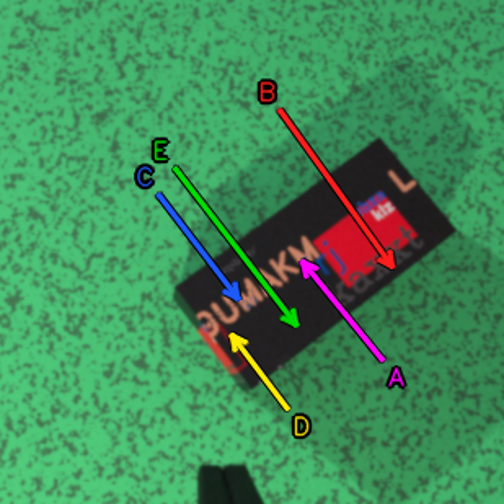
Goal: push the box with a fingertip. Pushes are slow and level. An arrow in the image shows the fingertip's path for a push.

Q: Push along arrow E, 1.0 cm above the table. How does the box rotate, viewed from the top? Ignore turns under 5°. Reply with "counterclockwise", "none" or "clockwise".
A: counterclockwise
